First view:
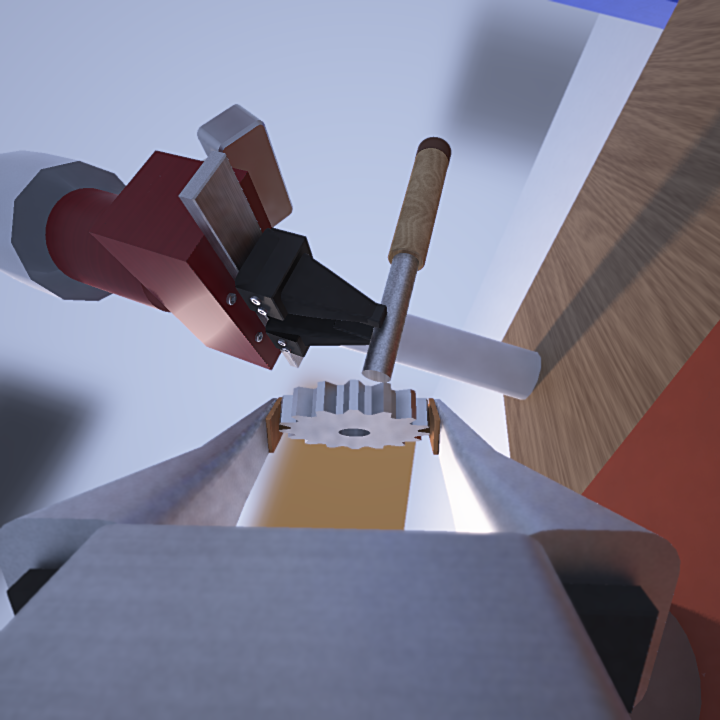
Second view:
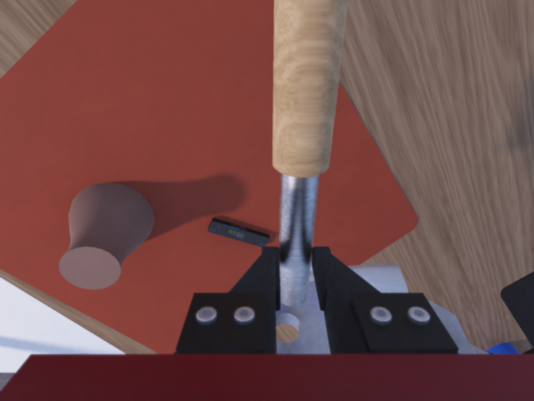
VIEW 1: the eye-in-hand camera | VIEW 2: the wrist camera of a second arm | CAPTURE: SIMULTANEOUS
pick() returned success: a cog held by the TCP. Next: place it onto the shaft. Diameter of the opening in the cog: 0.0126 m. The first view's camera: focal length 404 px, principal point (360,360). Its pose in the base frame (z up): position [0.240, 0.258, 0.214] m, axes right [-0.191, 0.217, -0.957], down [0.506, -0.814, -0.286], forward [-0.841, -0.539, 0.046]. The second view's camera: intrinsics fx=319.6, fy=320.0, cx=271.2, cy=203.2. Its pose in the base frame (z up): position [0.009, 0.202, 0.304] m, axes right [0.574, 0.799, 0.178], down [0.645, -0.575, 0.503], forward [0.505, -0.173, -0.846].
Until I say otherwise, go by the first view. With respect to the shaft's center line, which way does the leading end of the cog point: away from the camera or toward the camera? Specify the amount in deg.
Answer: Away, 3°

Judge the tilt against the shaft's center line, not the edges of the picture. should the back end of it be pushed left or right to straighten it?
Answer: left

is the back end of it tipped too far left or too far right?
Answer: right

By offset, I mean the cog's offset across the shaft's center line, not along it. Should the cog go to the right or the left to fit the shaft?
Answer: It should go to the right.

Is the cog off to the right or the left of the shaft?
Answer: It's off to the left.

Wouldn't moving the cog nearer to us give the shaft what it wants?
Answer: Yes

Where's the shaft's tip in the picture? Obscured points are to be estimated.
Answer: (376,376)

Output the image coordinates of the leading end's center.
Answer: (355,406)

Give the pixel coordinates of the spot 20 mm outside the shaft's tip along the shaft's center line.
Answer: (364,423)

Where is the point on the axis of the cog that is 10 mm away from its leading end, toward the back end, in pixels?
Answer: (354,431)

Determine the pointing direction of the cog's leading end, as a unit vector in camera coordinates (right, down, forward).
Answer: [0.02, -0.91, 0.42]

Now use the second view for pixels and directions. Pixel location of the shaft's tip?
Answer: (292,294)

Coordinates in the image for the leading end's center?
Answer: (285,327)

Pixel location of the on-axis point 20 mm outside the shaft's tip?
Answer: (290,325)

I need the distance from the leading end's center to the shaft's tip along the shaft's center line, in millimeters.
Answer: 13.7 mm

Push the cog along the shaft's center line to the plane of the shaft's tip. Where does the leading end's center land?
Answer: (286,305)

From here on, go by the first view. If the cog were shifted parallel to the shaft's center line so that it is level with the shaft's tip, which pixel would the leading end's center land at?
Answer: (363,375)

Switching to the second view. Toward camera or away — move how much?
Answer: 5.8 mm away from the camera.

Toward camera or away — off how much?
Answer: 5.8 mm toward the camera.
